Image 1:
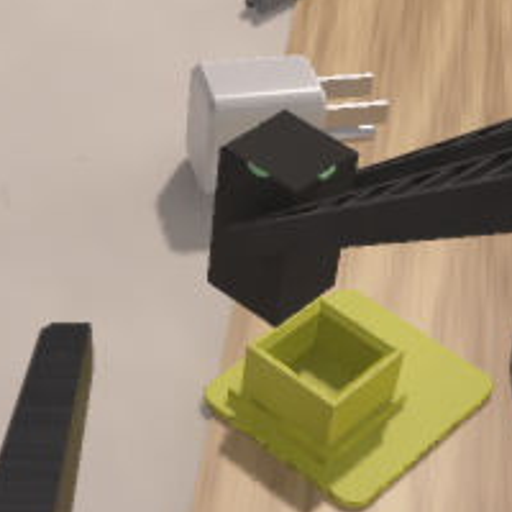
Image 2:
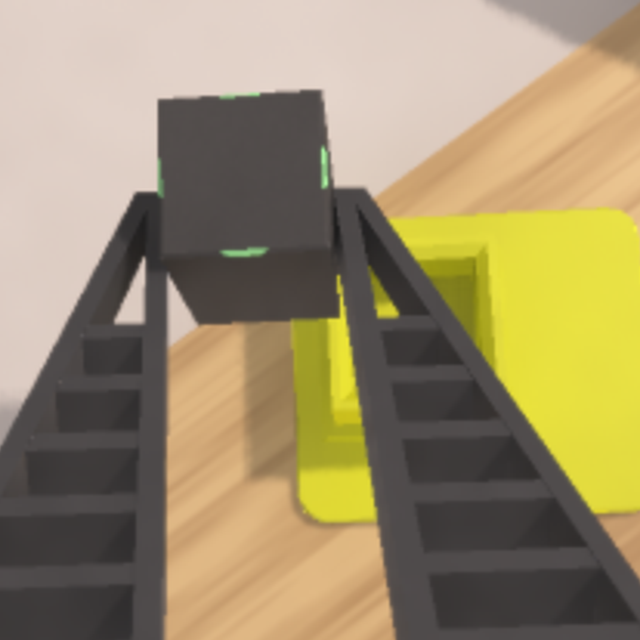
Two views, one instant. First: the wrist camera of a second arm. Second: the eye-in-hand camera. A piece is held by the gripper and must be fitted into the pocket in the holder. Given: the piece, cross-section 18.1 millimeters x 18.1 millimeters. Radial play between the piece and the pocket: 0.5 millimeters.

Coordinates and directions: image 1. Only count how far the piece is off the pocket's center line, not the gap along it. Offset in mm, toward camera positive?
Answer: 13.9 mm
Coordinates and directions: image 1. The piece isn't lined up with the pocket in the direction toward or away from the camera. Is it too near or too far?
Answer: Too near
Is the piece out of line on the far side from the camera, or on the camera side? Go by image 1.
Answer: On the camera side, 13.9 mm.
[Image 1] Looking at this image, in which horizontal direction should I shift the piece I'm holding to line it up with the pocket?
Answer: To the right.
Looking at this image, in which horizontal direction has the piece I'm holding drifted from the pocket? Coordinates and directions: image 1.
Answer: To the left.
